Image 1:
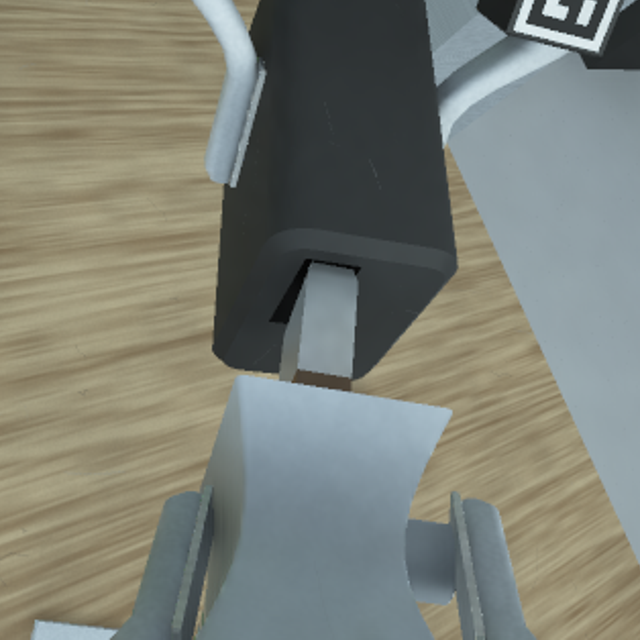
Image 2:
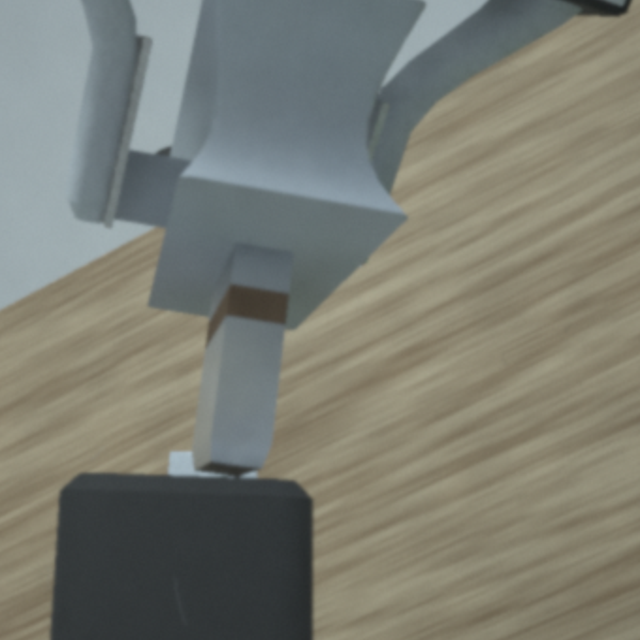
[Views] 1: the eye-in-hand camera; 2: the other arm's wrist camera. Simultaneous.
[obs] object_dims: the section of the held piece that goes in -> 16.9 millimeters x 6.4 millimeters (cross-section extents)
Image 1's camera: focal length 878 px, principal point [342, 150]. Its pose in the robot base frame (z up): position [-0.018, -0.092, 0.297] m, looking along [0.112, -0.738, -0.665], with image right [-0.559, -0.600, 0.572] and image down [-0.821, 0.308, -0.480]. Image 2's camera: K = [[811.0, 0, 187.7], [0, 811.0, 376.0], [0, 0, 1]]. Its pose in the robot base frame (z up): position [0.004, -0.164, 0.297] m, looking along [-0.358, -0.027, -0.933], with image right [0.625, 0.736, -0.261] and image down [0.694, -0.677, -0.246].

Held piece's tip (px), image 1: [320, 293]
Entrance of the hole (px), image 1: [313, 295]
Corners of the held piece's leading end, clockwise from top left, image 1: [311, 262], [353, 269], [329, 322], [291, 315]
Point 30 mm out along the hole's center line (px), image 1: [314, 525]
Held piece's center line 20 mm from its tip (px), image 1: [306, 440]
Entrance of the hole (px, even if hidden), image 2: [223, 484]
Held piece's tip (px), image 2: [225, 469]
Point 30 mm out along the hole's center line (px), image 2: [229, 239]
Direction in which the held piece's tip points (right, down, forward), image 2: [-0.13, 0.97, -0.20]
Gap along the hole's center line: 1.4 mm
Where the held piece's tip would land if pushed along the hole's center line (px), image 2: [225, 482]
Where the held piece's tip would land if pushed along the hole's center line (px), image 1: [320, 284]
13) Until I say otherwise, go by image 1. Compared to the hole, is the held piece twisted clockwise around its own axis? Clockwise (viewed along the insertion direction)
No
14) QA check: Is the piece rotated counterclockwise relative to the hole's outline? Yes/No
Yes
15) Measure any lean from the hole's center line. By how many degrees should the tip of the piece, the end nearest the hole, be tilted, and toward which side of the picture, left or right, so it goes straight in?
5.5° to the left
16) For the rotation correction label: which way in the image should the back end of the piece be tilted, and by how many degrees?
Right, 5.5°
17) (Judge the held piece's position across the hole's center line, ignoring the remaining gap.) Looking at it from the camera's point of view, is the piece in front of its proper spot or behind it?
front
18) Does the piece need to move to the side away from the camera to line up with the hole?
Yes
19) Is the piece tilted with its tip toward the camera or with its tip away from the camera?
It's tilted 1.8° with its tip away from the camera.
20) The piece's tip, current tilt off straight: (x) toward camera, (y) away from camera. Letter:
y
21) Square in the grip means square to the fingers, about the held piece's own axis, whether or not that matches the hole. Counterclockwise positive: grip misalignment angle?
-12.0°
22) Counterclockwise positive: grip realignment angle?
+12.0°
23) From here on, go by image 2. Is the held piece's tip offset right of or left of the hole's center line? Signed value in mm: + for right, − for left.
+0.1
